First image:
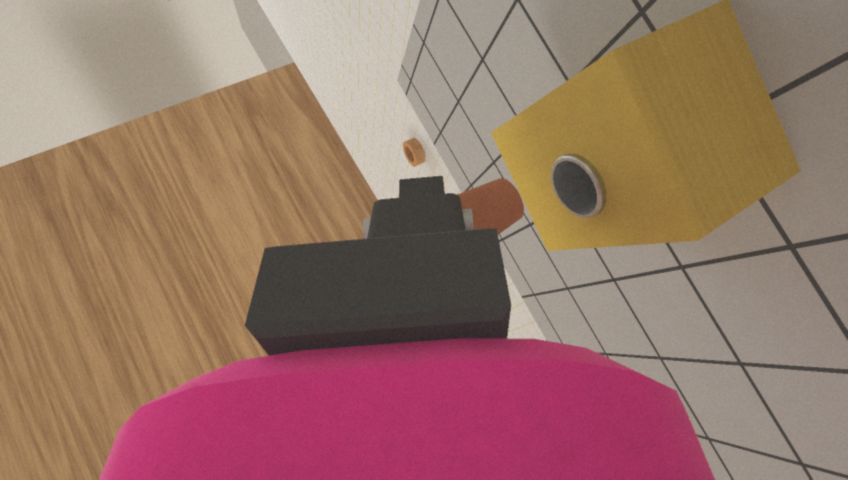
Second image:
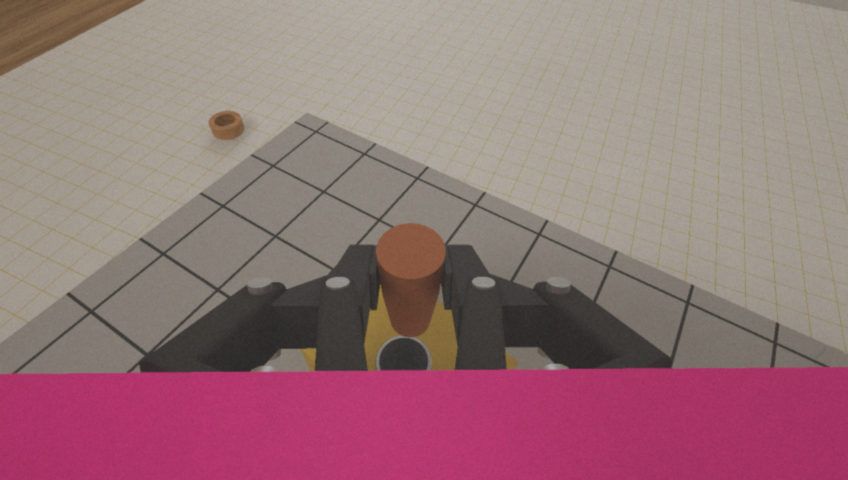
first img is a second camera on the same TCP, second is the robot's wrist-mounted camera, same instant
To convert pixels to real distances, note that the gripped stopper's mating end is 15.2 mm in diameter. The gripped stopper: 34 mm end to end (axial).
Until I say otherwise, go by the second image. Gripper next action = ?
Shift the gripped stopper 2.2 mm to the left and 5.4 mm nearer to the camera. Then slide it straight in.
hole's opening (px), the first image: [573, 188]
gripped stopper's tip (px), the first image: [508, 199]
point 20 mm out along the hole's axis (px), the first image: [514, 221]
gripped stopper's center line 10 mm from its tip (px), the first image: [477, 216]
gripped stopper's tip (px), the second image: [410, 318]
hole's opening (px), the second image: [403, 360]
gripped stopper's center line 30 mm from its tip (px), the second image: [410, 259]
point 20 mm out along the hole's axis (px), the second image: [402, 332]
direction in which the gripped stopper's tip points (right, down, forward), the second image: [-0.03, 0.62, 0.79]
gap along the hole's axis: 17.6 mm
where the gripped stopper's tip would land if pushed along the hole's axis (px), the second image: [410, 344]
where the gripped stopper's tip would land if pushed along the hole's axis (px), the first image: [560, 171]

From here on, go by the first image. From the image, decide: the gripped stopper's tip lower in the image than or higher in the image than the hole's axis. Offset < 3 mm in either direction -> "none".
higher

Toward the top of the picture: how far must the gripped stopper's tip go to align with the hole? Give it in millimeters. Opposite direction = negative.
-5.6

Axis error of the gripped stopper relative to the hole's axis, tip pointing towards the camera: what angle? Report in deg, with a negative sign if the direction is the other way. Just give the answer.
0
